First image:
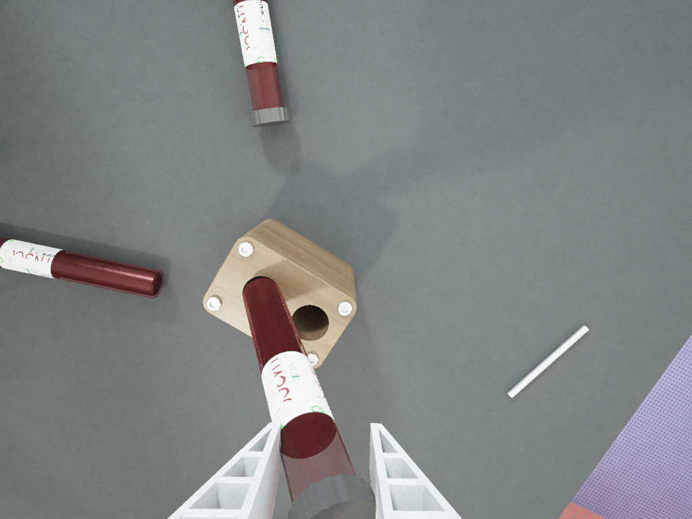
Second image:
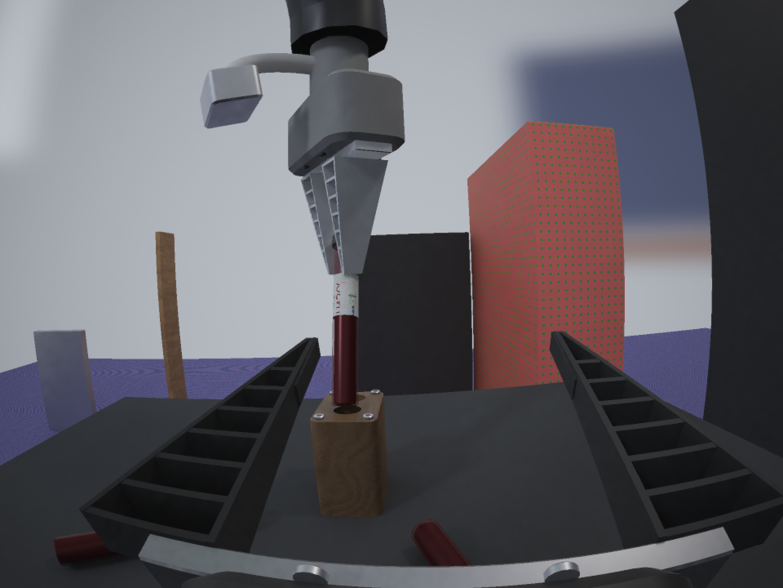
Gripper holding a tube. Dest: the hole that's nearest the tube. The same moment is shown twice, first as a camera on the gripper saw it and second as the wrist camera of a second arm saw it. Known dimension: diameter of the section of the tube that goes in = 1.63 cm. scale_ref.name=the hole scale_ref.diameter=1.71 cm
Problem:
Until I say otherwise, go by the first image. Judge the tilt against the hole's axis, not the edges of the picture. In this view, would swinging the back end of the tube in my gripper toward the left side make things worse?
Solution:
No
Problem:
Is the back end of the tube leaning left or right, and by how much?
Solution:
Right, 18°
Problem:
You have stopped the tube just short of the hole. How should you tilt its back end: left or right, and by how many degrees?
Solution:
Left, 18°
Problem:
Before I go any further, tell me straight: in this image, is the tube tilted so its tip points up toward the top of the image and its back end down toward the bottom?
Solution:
Yes
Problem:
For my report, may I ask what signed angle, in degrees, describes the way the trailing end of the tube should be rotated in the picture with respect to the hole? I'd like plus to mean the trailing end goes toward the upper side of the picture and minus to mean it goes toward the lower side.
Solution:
+12°
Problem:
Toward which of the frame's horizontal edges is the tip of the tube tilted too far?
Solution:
Toward the top edge
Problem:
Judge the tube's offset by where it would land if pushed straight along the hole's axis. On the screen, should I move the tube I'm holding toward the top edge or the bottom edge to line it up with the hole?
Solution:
bottom
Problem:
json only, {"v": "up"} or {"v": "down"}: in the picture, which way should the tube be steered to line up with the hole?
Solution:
{"v": "down"}
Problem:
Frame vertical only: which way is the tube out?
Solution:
Toward the top
